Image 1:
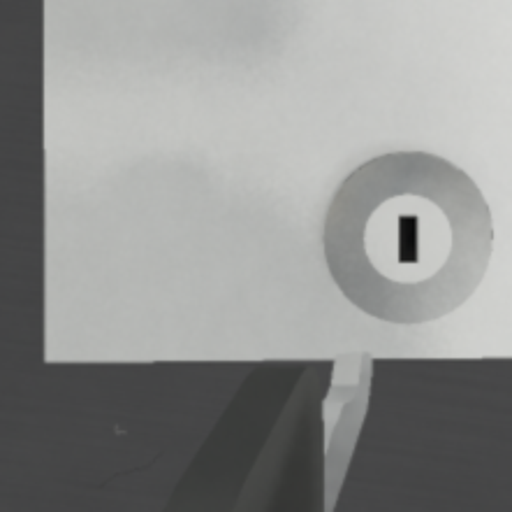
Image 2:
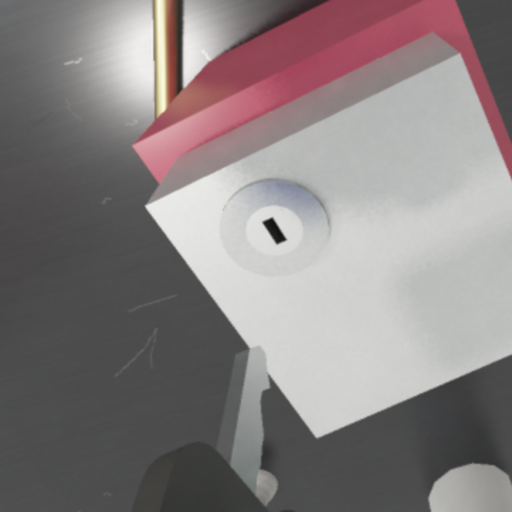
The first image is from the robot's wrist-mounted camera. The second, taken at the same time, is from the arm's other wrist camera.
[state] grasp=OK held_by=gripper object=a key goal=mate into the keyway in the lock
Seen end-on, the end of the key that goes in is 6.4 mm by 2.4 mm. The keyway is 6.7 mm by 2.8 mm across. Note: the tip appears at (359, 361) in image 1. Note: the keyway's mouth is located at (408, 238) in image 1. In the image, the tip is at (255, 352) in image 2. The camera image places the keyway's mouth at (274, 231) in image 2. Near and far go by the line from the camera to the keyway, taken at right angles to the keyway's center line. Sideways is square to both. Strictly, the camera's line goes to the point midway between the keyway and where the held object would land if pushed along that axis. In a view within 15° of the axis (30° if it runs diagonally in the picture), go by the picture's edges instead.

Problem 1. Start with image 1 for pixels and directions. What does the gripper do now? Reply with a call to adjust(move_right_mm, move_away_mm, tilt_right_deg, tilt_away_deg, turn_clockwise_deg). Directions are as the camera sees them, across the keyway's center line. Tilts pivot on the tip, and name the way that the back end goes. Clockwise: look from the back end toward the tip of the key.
adjust(-0.1, -0.1, 0, 0, 0)
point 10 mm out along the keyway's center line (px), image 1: (398, 262)
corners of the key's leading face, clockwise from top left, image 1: (346, 352), (371, 351), (371, 371), (346, 372)
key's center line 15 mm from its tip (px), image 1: (326, 444)
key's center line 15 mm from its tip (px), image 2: (243, 431)
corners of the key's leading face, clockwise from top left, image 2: (245, 351), (259, 345), (265, 353), (252, 360)
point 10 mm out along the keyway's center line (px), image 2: (271, 254)
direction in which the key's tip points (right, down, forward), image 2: [-0.09, -0.38, 0.92]
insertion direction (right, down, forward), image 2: [-0.10, -0.38, 0.92]
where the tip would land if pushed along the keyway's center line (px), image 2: (274, 230)
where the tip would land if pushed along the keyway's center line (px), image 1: (408, 239)
